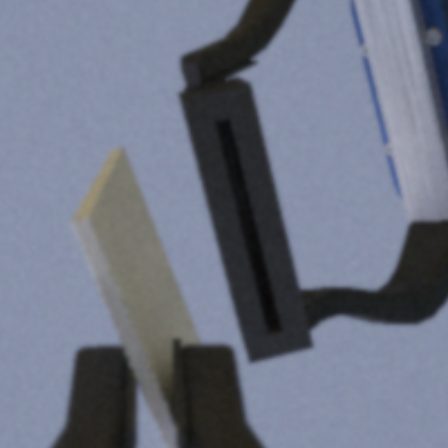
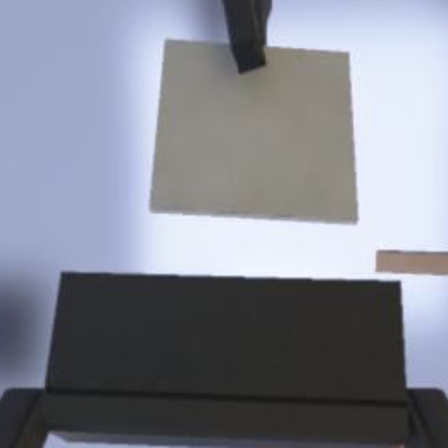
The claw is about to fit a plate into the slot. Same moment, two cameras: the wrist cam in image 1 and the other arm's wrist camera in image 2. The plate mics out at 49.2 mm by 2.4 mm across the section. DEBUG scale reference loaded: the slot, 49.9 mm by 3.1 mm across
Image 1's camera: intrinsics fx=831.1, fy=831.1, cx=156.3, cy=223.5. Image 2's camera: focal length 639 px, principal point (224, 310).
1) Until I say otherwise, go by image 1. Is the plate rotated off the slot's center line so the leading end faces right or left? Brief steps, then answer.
Leading end at (165, 267)
50 mm back along its center line: (151, 383)
If it were straight, that would be at (171, 372)
The difference has a component of 19.7 px left
At about 7.55 px/mm, that's 19.7 / 7.55 = 2.6 mm
Its tail end leans asin(2.6 / 50) = 3° that way, so its leading end points right
=> right
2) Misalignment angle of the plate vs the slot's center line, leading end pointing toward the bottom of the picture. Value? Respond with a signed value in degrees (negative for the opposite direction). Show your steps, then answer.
Leading end at (165, 267)
50 mm back along its center line: (151, 383)
If it were straight, that would be at (171, 372)
The difference has a component of 11.0 px toward the bottom of the picture
At about 7.05 px/mm, that's 11.0 / 7.05 = 1.6 mm
Its tail end leans asin(1.6 / 50) = 2° that way, so its leading end points toward the top of the picture
=> -2
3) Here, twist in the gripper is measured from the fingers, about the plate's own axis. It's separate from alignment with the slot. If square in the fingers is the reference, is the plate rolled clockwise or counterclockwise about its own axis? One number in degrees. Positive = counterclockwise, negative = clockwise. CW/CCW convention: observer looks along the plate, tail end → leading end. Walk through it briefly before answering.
Across its leading end, its midline runs from (159, 270) to (171, 265)
Square in the fingers, that would run from (158, 267) to (171, 267)
So it's rolled about 20° counterclockwise
=> 20
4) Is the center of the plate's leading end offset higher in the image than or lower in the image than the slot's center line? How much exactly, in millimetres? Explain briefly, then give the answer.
Leading end at (165, 267), slot at (250, 229)
Gap along the axis ≈ 26.4 mm
Pushed straight in, it lands at (162, 235)
Its miss has a component of 5.9 px toward the bottom of the picture
Scale that way ≈ 4.39 px/mm
Offset = 5.9 / 4.39 = 1.3 mm
=> lower, 1.3 mm
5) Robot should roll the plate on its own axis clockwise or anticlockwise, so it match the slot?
clockwise
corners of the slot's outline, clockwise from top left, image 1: (216, 121), (230, 118), (282, 330), (269, 333)
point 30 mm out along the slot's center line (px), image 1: (269, 266)
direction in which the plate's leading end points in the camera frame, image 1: [0.04, -0.25, 0.97]
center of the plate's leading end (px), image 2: (253, 216)
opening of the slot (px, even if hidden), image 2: (229, 291)
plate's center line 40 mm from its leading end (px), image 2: (256, 84)
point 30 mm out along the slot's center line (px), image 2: (236, 157)
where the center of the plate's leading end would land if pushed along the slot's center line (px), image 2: (250, 323)
